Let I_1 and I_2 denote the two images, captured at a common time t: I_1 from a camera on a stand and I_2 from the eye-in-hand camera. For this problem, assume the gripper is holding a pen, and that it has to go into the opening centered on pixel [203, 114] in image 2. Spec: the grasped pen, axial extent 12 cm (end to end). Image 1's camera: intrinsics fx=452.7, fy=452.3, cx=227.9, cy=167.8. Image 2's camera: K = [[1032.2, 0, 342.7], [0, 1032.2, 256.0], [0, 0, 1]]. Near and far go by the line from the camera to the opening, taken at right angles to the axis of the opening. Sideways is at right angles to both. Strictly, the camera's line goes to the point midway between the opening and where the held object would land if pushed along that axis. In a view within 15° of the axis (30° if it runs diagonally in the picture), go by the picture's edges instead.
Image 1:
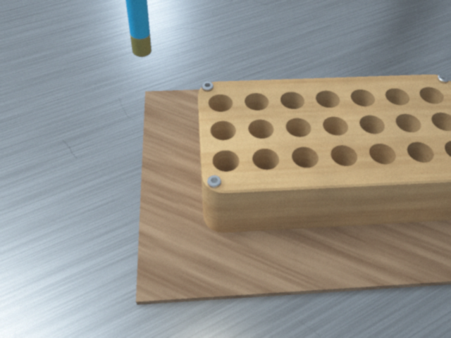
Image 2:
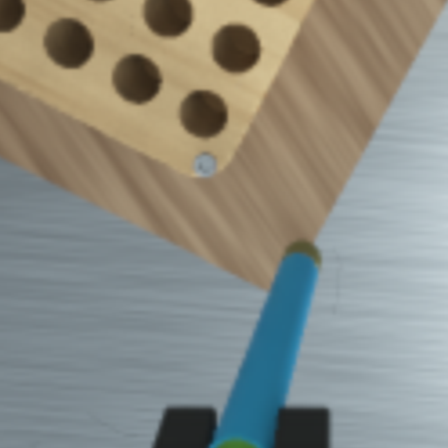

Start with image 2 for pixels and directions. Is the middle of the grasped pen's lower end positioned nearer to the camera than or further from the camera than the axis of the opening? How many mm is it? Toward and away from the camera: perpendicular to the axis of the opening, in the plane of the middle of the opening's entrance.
Further, 18.1 mm
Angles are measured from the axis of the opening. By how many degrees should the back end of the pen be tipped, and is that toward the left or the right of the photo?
2°, toward the right.
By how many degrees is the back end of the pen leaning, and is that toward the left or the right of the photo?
2°, toward the left.
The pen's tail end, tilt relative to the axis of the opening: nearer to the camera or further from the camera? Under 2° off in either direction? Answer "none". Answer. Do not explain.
none
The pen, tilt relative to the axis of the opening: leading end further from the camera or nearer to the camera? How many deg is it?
Further, 1°
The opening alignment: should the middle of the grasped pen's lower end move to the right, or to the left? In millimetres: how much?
Left, 37.6 mm
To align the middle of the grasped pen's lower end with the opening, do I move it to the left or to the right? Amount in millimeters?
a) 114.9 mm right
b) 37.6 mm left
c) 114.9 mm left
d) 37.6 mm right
b
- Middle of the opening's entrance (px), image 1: [220, 102]
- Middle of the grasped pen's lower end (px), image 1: [142, 52]
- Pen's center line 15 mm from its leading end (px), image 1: [139, 27]
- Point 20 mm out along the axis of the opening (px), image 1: [221, 74]
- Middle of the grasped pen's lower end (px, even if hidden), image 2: [302, 257]
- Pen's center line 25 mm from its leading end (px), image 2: [292, 289]
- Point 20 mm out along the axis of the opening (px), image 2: [190, 130]
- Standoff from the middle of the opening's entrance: 22.5 mm
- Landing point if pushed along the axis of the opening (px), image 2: [307, 231]
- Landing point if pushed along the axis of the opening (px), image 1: [147, 85]
